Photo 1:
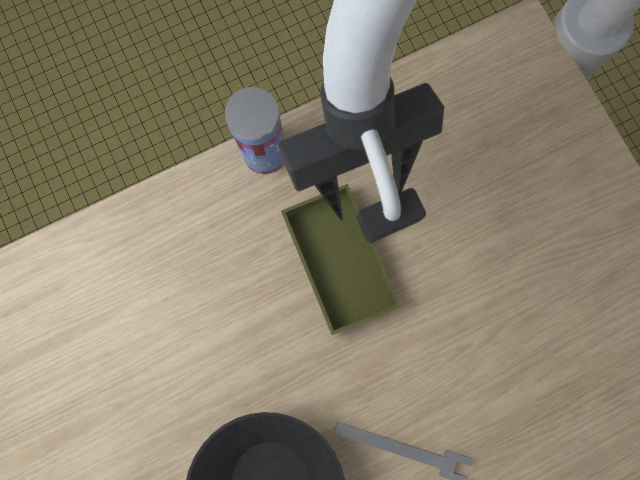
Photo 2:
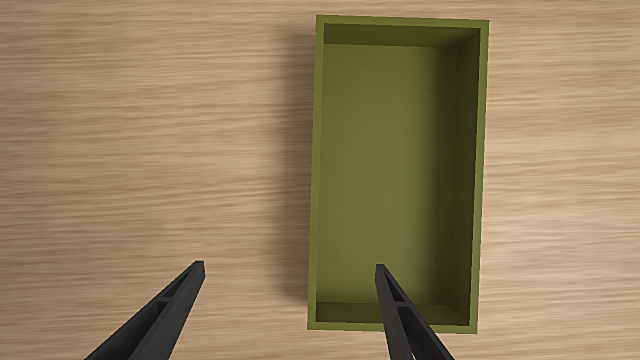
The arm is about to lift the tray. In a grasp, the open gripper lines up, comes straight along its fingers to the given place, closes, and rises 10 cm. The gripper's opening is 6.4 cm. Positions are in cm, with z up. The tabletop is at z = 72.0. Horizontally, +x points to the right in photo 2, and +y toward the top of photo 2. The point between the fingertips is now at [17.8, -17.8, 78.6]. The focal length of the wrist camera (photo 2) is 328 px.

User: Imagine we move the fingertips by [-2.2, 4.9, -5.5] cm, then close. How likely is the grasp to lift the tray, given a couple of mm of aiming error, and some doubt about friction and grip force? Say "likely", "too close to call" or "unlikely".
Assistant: too close to call

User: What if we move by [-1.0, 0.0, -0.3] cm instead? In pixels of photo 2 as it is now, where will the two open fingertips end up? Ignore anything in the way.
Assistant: [182, 266] and [348, 269]

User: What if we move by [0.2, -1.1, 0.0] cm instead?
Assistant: [209, 296] and [379, 300]
